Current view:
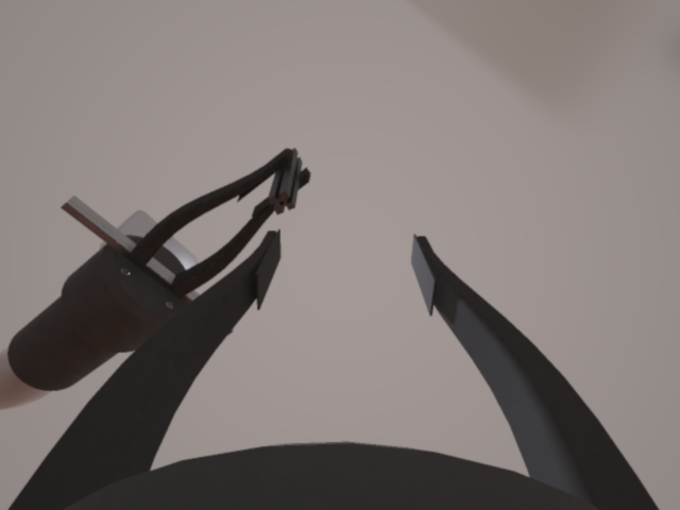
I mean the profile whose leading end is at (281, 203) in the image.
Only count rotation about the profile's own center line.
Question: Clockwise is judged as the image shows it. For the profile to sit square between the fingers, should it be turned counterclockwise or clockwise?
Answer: counterclockwise
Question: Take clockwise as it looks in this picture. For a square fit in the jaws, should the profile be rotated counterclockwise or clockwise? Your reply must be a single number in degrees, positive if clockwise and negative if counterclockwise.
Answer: -15
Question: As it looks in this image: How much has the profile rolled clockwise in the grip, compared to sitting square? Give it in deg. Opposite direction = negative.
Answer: 15
